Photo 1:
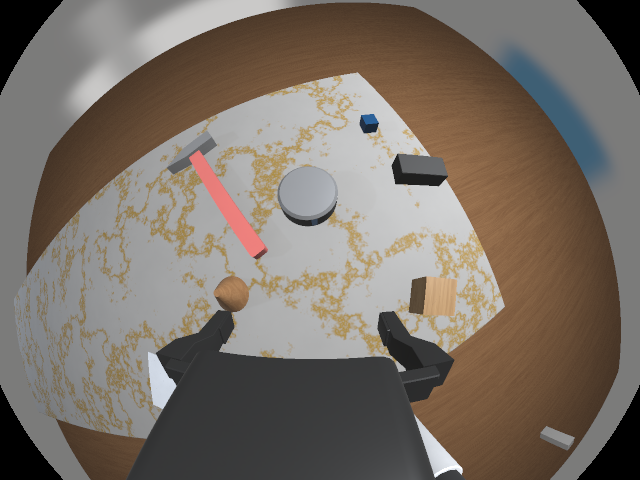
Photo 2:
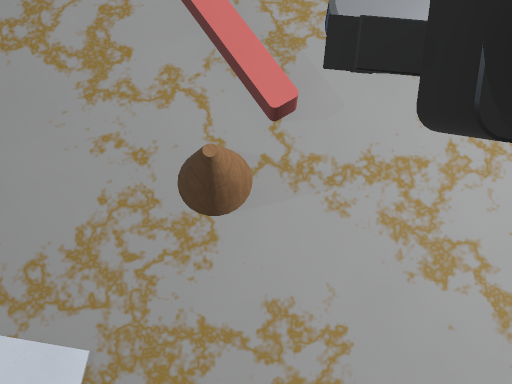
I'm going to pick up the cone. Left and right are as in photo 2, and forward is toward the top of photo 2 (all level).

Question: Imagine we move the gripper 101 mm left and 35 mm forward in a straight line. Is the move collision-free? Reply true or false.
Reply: true
